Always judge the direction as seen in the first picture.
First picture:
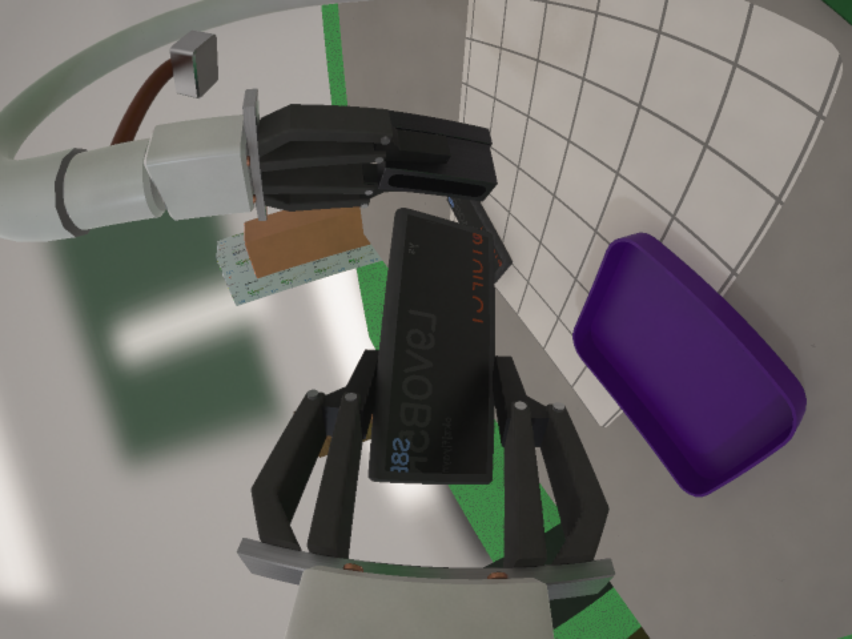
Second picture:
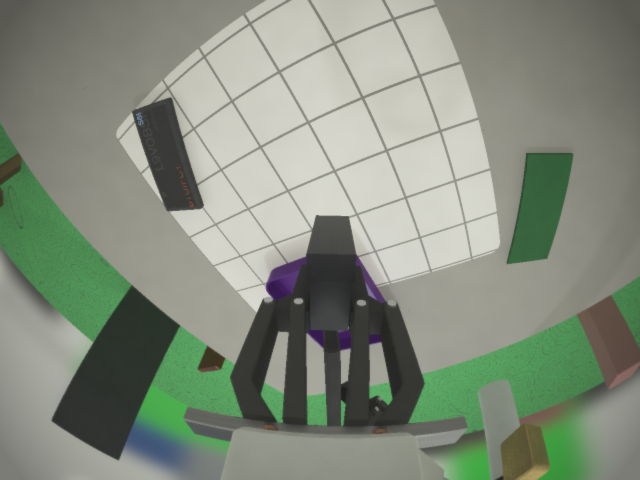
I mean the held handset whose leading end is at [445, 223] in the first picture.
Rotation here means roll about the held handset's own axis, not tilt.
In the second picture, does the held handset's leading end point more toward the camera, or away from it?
Toward
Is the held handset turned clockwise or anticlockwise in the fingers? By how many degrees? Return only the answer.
Clockwise, 22 deg
